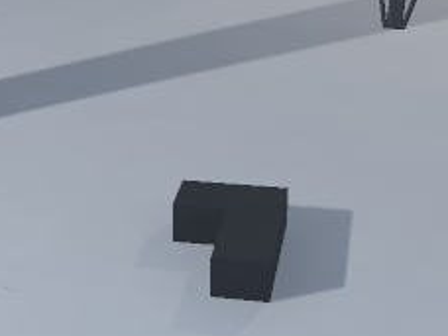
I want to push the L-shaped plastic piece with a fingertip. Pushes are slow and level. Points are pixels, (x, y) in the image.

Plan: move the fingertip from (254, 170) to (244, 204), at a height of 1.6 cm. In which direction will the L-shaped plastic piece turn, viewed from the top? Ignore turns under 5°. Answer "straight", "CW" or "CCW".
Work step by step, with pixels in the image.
In the image, it goes mostly down.
The center of mass is at (238, 232). Projected to the push's height, it's at (238, 225).
The push's line passes through the center of mass.
Pushing down, through the center of mass, slides it with almost no turn.
Answer: straight
